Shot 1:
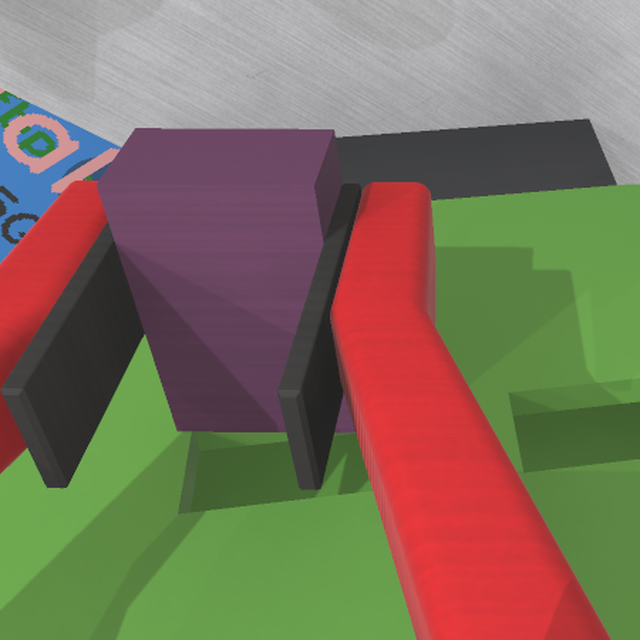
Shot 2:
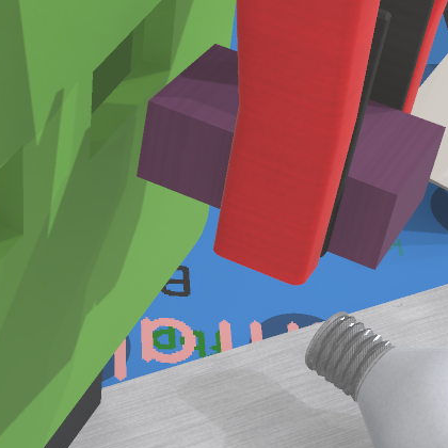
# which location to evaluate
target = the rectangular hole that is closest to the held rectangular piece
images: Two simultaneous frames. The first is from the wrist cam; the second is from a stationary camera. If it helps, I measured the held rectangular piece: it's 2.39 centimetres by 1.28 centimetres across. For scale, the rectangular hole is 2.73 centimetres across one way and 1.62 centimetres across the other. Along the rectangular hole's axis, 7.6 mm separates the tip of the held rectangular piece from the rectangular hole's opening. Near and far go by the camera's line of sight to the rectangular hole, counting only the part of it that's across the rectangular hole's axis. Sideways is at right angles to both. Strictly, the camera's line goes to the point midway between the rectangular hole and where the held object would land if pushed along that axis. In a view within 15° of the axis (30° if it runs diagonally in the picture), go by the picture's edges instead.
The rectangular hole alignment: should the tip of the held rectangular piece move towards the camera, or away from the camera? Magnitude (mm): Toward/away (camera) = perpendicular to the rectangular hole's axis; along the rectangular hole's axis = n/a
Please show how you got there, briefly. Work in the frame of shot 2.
Shot 2: tip at [176, 108], rectangular hole at [134, 70]
Shot 1: tip at [276, 398], rectangular hole at [285, 457]
Let g be the gap along the axis, d the offset away from shot 2's camera, and s the offset downward in shot 2
s ≈ 3.0 mm
In shot 2 it looks 8.0 mm out along the axis: 0.94 g + 0.35 d = 8.0
In shot 1 it looks 0.7 mm across the axis (right is positive): -0.63 d + 0.78 s = 0.7
Solving: g = 7.5 mm, d = 2.6 mm
Answer: towards, 2.6 mm
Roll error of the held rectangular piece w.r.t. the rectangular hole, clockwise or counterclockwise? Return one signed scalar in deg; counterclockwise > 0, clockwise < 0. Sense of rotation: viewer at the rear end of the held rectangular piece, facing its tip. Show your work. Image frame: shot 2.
Across its tip, its midline runs from [170, 144] to [183, 70]
Matched to the rectangular hole, that would run from [173, 141] to [180, 73]
So it's rolled about 9° clockwise
Answer: -9
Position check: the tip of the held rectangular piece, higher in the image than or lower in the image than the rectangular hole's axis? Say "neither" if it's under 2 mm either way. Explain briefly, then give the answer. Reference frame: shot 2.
Tip at [176, 108], rectangular hole at [134, 70]
Gap along the axis ≈ 7.6 mm
Pushed straight in, it lands at [133, 91]
Its miss has a component of 20.1 px down in the image
Scale that way ≈ 6.6 px/mm
Offset = 20.1 / 6.6 = 3.0 mm
Answer: lower
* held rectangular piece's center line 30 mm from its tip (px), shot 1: [235, 220]
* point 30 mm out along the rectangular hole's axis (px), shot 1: [245, 290]
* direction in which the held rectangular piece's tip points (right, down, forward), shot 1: [0.00, 0.79, 0.62]
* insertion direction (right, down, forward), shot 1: [0.00, 0.79, 0.62]
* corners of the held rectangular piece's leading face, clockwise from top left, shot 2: [148, 100], [215, 43], [201, 115], [136, 176]
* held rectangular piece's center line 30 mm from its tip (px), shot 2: [356, 176]
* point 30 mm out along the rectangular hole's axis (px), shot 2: [313, 137]
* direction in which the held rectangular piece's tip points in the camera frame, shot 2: [-0.90, -0.38, 0.22]
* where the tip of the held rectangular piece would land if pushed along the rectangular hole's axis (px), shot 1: [285, 436]
